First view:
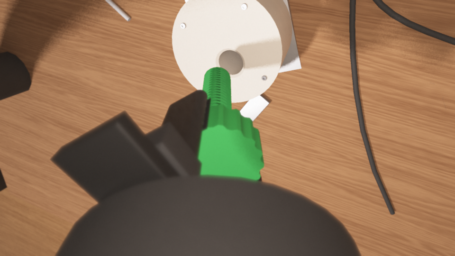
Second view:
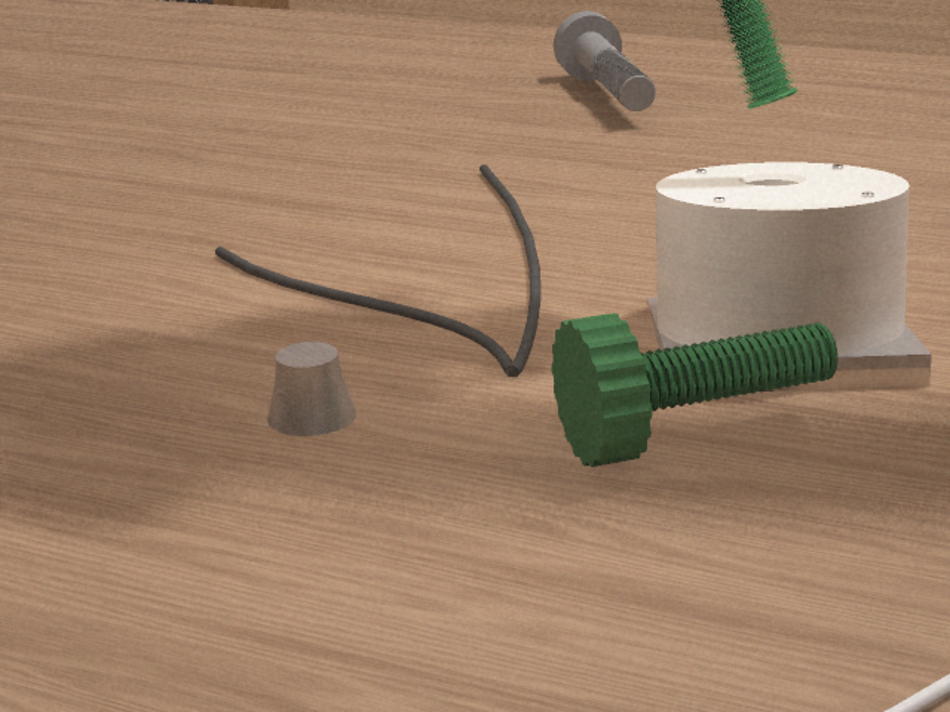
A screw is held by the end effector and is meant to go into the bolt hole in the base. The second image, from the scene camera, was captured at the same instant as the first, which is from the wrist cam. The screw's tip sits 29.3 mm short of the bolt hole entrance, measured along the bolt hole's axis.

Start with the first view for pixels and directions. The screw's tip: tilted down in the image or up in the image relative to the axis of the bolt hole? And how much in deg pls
1° up
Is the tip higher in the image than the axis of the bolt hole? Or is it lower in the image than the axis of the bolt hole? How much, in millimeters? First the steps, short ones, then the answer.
Tip at (217, 78), bolt hole at (230, 63)
Gap along the axis ≈ 29.3 mm
Pushed straight in, it lands at (230, 63)
Its miss has a component of 0.0 px up in the image
Scale that way ≈ 1.18 px/mm
Offset = 0.0 / 1.18 = 0.0 mm
=> 0.0 mm
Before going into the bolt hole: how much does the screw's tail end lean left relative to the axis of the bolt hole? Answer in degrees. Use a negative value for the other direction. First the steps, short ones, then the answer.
Tip at (217, 78)
50 mm back along its center line: (215, 118)
If it were straight, that would be at (187, 114)
The difference has a component of 26.1 px right
At about 1.62 px/mm, that's 26.1 / 1.62 = 16.1 mm
Its tail end leans asin(16.1 / 50) = 19° that way, so its tip points left
=> -19
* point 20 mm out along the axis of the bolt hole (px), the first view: (221, 73)
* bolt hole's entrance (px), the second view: (772, 179)
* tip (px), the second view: (773, 100)
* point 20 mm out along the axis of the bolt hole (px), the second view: (772, 125)
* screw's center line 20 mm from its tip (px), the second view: (756, 48)
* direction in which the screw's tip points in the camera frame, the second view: [0.33, 0.93, 0.13]
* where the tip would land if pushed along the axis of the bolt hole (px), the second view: (772, 179)
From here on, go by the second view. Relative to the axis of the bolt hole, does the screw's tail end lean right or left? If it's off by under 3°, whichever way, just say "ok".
left
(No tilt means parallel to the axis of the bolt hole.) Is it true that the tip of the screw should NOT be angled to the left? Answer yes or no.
no
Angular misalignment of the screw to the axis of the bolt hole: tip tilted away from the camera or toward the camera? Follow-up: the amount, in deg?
5° toward
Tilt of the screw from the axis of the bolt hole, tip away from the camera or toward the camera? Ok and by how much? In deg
5° toward
